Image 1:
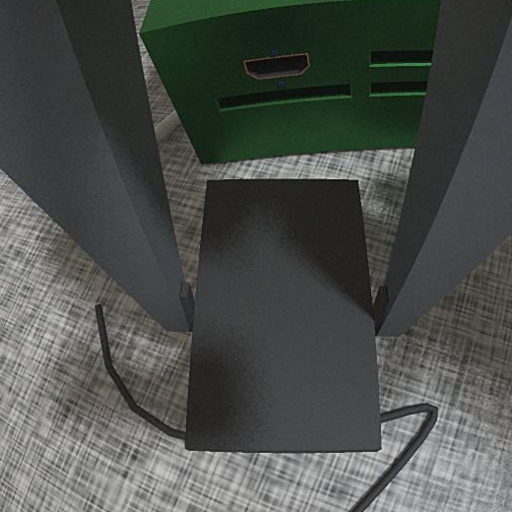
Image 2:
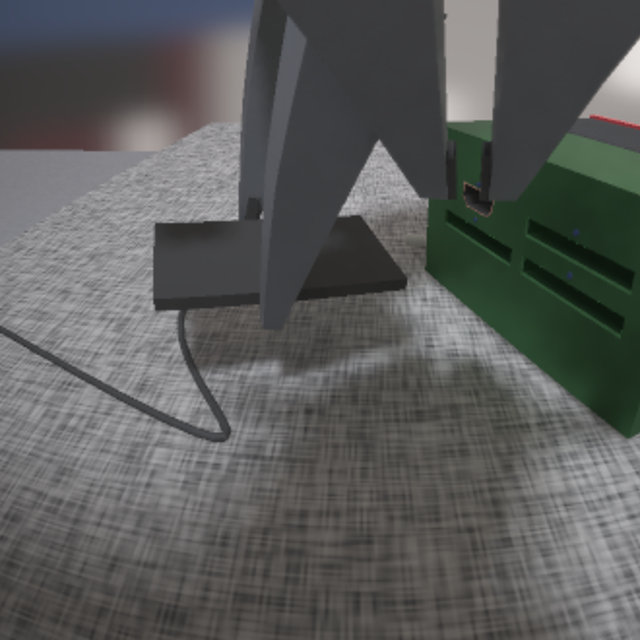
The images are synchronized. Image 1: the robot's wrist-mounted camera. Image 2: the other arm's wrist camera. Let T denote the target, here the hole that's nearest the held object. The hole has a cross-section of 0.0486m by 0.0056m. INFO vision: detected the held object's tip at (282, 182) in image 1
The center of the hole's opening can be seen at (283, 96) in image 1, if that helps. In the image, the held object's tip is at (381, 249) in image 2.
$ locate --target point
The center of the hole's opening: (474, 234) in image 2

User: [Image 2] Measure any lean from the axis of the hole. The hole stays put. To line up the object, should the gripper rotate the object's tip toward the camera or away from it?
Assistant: Rotate the tip 2° toward the camera.

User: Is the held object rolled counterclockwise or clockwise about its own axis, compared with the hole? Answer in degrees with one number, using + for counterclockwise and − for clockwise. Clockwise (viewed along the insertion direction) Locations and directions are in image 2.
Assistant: -8

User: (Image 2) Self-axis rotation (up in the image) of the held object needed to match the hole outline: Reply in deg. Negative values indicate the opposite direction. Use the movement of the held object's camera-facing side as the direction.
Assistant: 8

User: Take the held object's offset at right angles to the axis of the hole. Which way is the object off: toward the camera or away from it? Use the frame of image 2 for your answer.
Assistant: Away from the camera, 1.6 mm.

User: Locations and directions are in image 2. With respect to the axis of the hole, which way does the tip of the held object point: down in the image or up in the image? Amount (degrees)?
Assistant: Down, 3°

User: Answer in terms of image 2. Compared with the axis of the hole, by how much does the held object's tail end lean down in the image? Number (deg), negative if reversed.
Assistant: -3
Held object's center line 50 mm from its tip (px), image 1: (283, 331)
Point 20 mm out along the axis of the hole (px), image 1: (285, 135)
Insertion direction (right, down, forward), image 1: [0.01, -0.94, 0.34]
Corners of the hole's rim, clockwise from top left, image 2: (445, 209), (510, 250), (509, 264), (445, 221)
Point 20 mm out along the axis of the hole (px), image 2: (430, 241)
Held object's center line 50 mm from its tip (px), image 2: (245, 258)
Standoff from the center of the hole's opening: 39.4 mm
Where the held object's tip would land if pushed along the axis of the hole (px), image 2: (472, 235)
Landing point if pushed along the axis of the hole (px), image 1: (280, 98)

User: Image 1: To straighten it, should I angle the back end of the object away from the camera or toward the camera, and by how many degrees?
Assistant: Away from the camera, 3 degrees

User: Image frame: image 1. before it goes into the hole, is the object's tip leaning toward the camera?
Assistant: no

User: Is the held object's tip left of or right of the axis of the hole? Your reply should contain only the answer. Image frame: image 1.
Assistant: Left
